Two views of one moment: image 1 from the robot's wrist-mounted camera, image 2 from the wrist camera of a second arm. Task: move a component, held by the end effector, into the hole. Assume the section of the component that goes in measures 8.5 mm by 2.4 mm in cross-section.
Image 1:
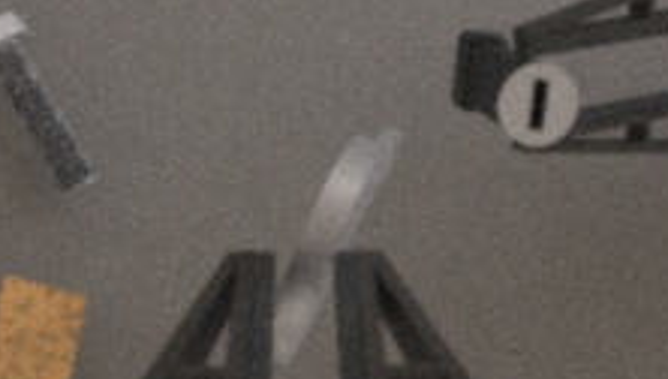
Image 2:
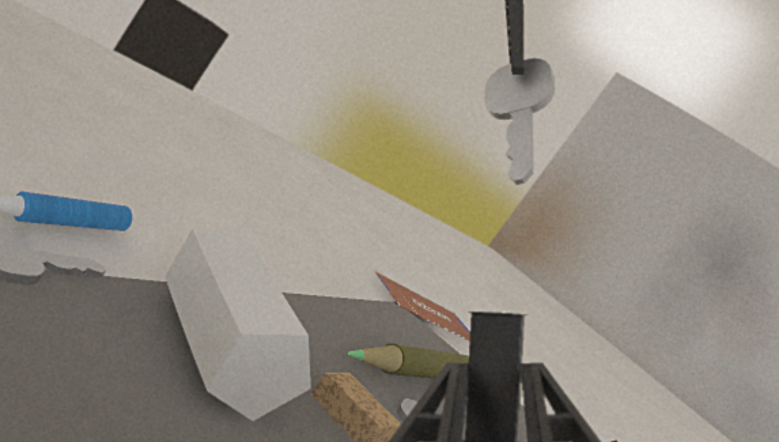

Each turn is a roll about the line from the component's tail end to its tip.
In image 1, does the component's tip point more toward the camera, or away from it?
away

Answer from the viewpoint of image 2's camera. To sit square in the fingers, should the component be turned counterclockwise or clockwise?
clockwise

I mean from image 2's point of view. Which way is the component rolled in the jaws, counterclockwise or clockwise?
counterclockwise

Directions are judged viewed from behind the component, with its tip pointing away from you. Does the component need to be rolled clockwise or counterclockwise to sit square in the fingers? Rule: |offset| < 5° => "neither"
counterclockwise

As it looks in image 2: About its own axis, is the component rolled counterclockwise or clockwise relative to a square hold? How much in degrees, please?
counterclockwise, 22°
